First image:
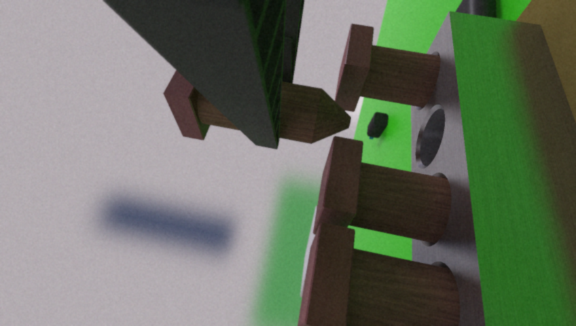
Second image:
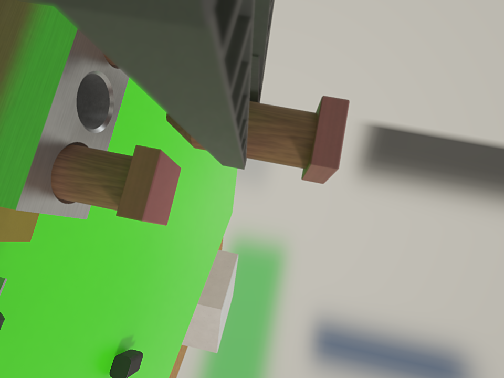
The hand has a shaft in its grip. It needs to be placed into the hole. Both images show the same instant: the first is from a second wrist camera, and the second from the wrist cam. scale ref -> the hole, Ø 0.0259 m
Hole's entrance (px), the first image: (428, 137)
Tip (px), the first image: (349, 122)
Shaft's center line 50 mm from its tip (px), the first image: (243, 103)
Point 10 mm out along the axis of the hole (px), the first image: (406, 133)
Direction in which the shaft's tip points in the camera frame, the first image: [0.98, 0.19, -0.07]
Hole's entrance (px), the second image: (97, 102)
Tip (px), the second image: (168, 115)
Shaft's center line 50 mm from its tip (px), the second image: (273, 134)
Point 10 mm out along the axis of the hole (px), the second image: (116, 106)
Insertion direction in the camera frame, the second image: [-0.98, -0.19, 0.08]
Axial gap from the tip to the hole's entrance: 35.6 mm
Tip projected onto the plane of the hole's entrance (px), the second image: (97, 102)
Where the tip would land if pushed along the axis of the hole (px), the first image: (428, 137)
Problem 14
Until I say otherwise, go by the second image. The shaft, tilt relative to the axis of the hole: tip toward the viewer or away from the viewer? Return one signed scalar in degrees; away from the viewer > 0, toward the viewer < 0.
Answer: 0
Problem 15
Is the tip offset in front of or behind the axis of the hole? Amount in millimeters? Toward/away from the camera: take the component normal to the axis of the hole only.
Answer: 0.0 mm
